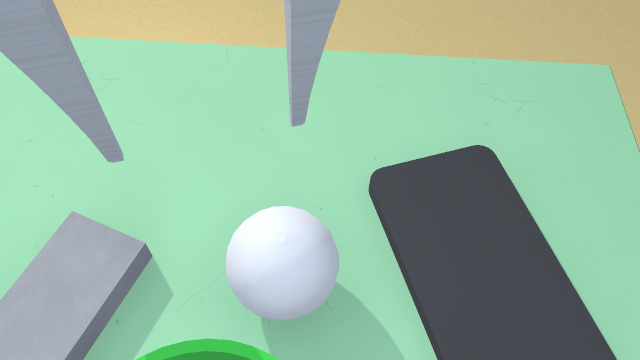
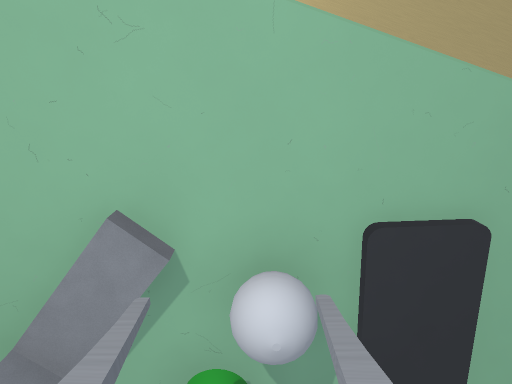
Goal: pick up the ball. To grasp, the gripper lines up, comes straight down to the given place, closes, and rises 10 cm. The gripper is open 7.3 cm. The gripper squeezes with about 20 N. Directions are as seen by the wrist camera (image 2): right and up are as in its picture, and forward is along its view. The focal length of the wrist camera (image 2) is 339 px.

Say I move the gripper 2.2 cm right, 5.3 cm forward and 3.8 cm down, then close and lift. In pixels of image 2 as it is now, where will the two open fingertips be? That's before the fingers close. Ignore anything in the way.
(215, 336) and (336, 333)

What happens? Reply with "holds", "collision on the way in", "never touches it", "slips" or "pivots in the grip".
holds
